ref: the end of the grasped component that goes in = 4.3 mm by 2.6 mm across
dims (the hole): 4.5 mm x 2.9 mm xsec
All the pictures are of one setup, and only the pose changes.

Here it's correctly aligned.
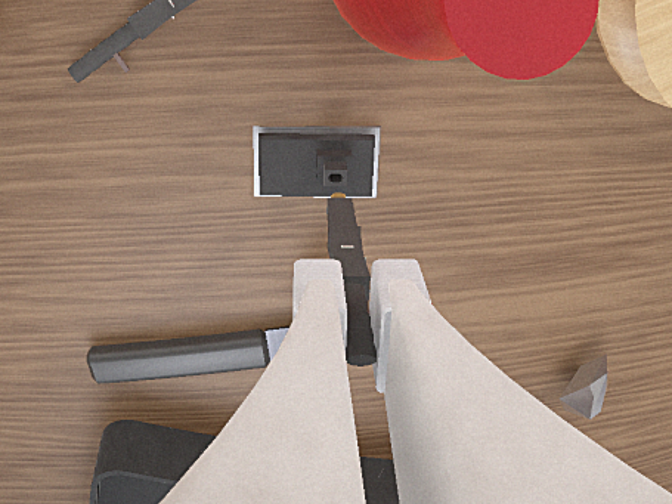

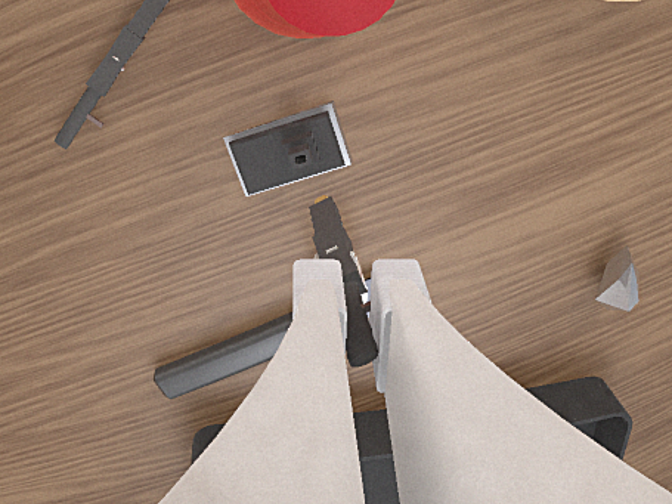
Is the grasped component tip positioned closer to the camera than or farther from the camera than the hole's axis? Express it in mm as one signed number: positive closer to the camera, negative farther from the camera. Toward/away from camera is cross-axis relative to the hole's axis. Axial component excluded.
1.4

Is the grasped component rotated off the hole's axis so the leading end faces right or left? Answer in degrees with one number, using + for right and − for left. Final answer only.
-4

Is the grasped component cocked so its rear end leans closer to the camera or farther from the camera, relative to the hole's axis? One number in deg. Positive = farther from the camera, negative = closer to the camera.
-1

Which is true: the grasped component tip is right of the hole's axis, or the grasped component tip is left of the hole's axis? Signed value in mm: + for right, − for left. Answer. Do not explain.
6.0
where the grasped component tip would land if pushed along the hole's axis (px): (317, 154)

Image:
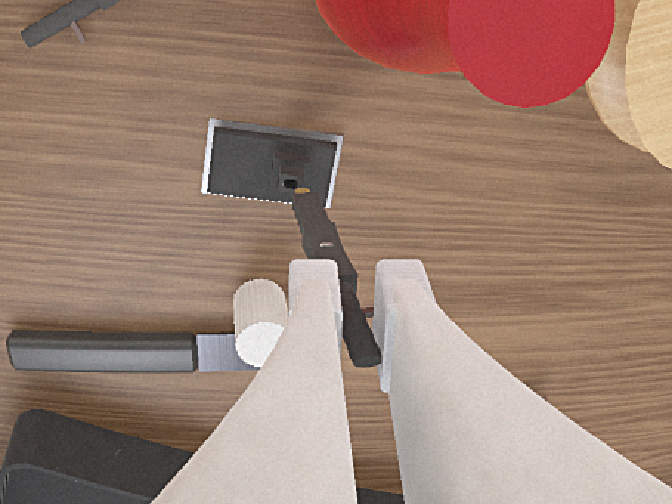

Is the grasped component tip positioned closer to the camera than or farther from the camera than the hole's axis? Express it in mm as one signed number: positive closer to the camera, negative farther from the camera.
-1.5

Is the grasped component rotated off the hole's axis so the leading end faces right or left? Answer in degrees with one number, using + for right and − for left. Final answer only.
-7

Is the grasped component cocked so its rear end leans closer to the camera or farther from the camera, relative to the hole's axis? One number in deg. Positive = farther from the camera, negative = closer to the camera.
2

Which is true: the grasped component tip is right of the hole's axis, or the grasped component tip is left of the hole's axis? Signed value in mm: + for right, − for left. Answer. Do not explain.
3.0

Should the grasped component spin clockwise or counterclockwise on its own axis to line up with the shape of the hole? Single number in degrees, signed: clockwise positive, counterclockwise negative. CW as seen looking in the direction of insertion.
8
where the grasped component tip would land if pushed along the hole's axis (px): (301, 187)

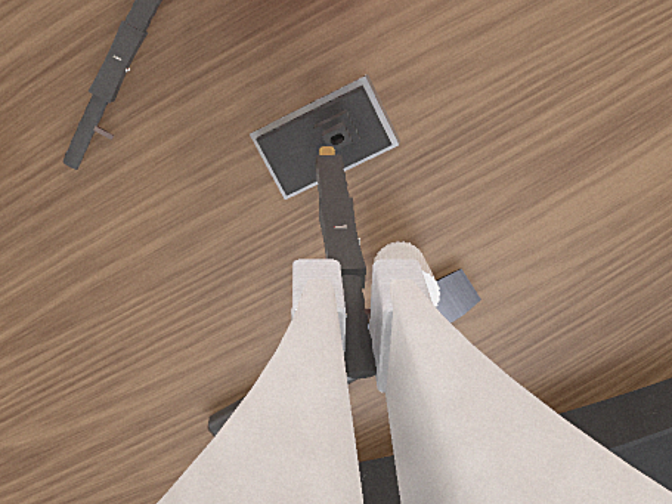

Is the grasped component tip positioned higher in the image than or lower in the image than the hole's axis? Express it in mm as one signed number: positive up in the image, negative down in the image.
-0.6

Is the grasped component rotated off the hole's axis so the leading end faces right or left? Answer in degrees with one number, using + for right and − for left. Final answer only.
-6

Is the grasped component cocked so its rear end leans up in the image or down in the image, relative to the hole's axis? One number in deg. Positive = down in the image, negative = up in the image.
21

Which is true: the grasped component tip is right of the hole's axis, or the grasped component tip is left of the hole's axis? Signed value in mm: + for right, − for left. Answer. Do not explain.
-2.8

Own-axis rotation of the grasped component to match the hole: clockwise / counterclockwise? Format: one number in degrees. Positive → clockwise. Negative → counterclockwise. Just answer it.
-28
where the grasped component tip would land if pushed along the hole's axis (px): (327, 141)

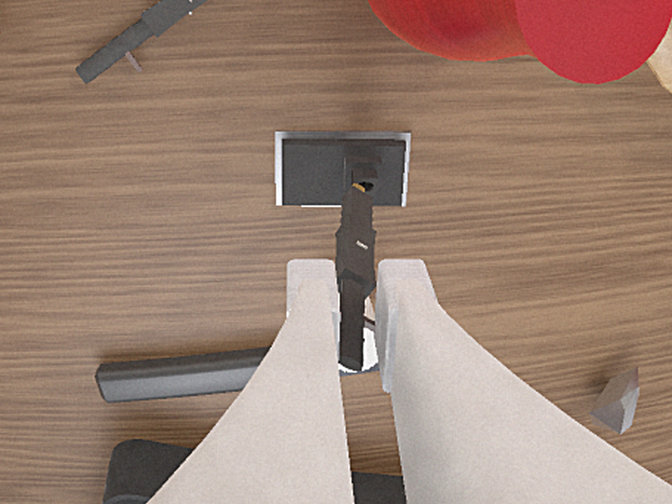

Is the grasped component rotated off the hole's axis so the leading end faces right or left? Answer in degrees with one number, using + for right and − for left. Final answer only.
6

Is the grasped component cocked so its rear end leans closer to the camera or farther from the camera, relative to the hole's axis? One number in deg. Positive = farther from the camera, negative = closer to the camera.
1

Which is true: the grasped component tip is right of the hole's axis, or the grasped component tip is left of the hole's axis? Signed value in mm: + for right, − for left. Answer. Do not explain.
-2.3

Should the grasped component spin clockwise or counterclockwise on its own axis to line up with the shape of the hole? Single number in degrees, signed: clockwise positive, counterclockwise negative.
-31
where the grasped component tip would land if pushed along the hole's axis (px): (358, 188)

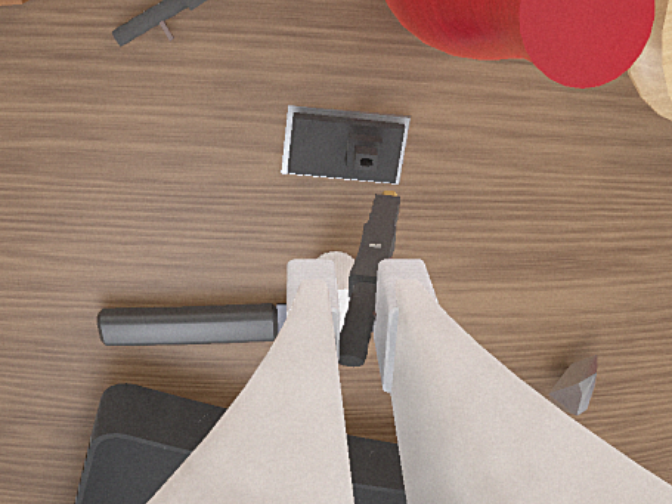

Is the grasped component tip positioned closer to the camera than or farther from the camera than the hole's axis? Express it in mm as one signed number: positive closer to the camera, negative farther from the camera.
-1.5

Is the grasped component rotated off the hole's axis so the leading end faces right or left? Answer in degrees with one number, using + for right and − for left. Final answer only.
12

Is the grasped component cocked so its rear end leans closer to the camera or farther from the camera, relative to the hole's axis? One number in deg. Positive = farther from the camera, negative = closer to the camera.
-4

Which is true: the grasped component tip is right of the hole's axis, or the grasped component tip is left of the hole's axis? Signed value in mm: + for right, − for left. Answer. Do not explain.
4.3
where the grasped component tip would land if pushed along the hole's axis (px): (380, 163)

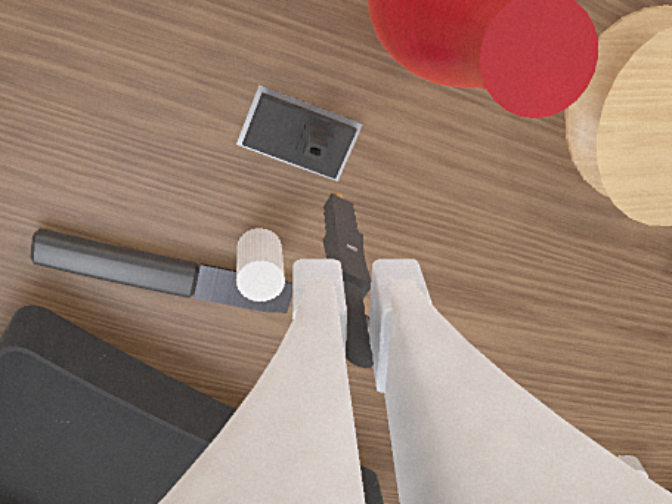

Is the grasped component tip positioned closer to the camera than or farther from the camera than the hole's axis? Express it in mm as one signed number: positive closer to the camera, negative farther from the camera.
1.6

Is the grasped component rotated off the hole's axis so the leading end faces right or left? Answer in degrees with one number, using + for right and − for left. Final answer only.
0

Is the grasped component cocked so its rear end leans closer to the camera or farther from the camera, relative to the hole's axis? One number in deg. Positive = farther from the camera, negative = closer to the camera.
0

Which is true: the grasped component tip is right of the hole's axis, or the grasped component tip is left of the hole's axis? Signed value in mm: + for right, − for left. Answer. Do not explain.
5.3
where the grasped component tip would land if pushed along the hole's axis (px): (330, 145)

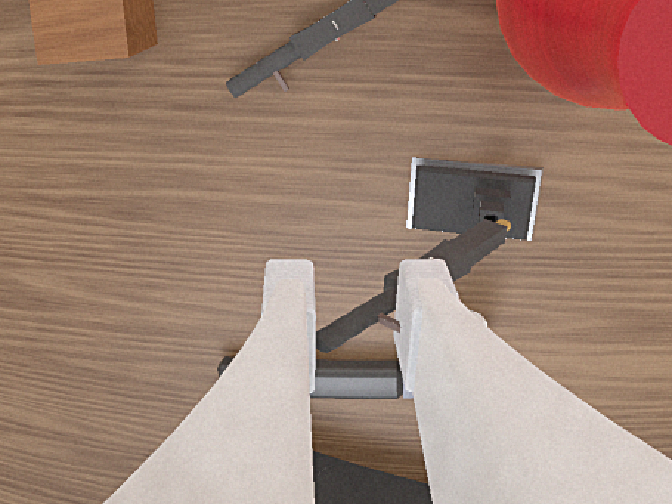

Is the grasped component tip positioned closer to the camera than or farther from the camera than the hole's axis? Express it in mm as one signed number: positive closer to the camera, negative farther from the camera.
4.2

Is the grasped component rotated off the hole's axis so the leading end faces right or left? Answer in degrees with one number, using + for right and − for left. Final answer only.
28

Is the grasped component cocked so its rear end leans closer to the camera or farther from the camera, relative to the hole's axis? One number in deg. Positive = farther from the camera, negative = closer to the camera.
-6

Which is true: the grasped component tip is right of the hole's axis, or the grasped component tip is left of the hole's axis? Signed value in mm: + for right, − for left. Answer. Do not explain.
3.9

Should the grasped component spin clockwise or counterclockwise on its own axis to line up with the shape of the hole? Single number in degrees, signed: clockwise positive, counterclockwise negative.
0
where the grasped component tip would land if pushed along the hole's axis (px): (503, 206)
